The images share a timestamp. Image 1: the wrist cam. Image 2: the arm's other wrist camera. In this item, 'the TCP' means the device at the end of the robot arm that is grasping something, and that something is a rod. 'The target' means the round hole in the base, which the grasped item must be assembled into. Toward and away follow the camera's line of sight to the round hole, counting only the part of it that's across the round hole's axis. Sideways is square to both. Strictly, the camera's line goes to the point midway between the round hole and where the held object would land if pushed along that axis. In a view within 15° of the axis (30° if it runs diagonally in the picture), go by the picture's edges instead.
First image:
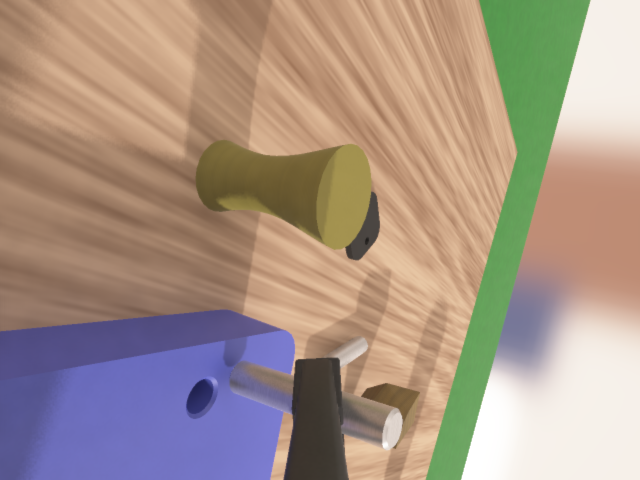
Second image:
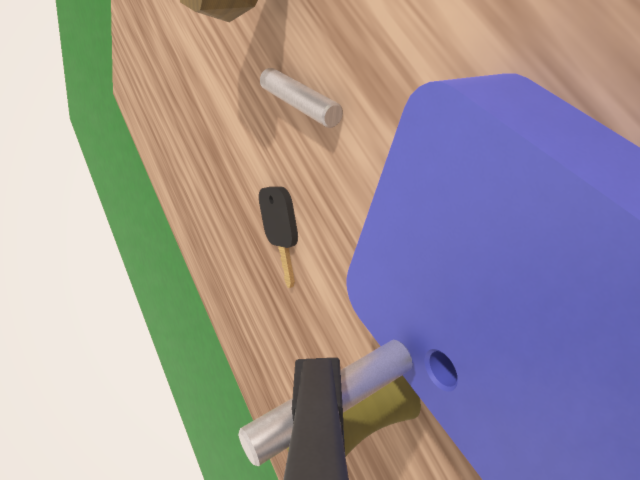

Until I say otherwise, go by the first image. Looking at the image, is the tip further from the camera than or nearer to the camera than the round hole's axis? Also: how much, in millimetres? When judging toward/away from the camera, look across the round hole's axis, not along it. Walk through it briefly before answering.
The first image: tip at (239, 376), round hole at (202, 397)
The second image: tip at (402, 354), round hole at (440, 370)
Let g be the gap along the axis, d the offset away from the first image's camera, and s the offset downward in the first image
s ≈ -8.6 mm
In the first image it looks 5.8 mm out along the axis: 0.79 g + 0.61 d + 0.03 s = 5.8
In the second image it looks -7.9 mm across the axis (down is positive): -0.98 d + 0.18 s = -7.9
Solving: g = 2.7 mm, d = 6.5 mm
Answer: Further, 6.5 mm
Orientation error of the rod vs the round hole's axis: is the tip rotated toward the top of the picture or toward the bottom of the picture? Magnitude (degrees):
Down, 4°
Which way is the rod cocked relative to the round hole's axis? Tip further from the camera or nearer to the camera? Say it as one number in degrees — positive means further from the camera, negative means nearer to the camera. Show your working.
Tip at (239, 376)
30 mm back along its center line: (333, 408)
If it were straight, that would be at (334, 420)
The difference has a component of 4.7 px nearer to the camera
At about 1.77 px/mm, that's 4.7 / 1.77 = 2.7 mm
Its back end leans asin(2.7 / 30) = 5° that way, so its tip points further from the camera
Answer: 5
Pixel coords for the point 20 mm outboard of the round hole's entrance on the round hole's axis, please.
(263, 429)
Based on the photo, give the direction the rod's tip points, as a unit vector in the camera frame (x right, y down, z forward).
[-0.82, -0.09, 0.56]
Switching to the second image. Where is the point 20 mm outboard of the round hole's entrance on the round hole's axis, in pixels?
(377, 403)
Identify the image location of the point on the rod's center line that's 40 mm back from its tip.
(269, 435)
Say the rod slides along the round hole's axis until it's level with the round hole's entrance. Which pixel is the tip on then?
(410, 350)
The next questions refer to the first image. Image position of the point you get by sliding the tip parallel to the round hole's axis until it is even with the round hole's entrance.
(231, 372)
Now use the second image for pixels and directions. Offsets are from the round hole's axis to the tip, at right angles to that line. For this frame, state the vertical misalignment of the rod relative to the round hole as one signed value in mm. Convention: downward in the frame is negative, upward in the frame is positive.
+7.7 mm
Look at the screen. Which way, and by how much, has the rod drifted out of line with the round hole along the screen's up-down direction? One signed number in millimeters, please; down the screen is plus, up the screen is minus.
-7.7 mm
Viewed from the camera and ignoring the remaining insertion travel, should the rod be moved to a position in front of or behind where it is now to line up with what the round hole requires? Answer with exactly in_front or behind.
in_front
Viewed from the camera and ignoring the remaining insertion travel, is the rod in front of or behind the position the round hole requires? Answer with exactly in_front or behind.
behind
